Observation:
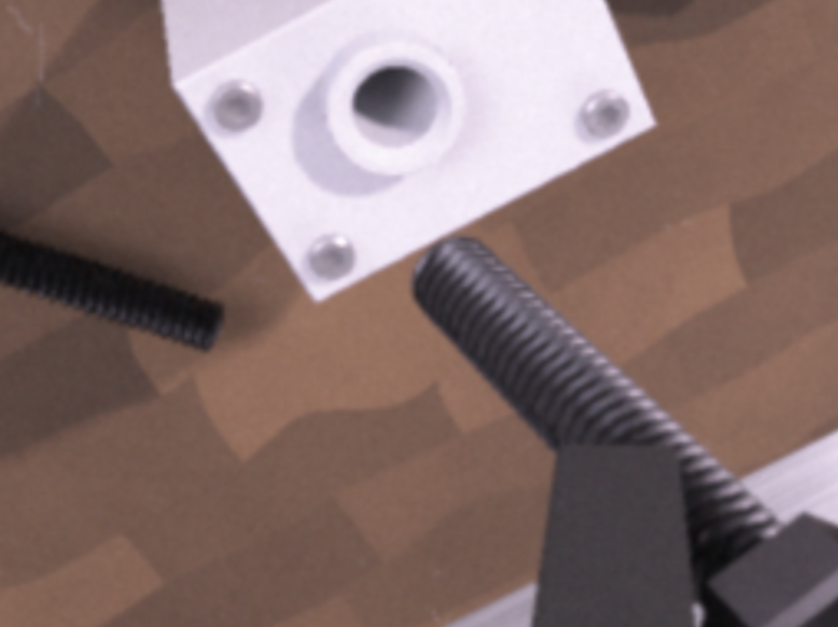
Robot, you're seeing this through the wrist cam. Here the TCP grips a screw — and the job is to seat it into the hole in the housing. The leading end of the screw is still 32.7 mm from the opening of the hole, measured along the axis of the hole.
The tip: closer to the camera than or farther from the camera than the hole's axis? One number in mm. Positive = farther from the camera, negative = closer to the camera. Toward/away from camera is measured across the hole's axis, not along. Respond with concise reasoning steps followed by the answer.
Tip at (450, 275), hole at (396, 112)
Gap along the axis ≈ 32.7 mm
Pushed straight in, it lands at (399, 148)
Its miss has a component of 34.2 px farther from the camera
Scale that way ≈ 7.58 px/mm
Offset = 34.2 / 7.58 = 4.5 mm
Final answer: 4.5
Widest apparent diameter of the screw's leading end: 90 px
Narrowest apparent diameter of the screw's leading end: 72 px
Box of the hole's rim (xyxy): [352, 70, 439, 153]
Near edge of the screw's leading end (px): (436, 240)
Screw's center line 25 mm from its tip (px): (565, 390)
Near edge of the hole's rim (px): (380, 73)
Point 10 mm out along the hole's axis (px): (410, 146)
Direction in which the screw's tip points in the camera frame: [-0.49, -0.52, 0.70]
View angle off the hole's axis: 25°
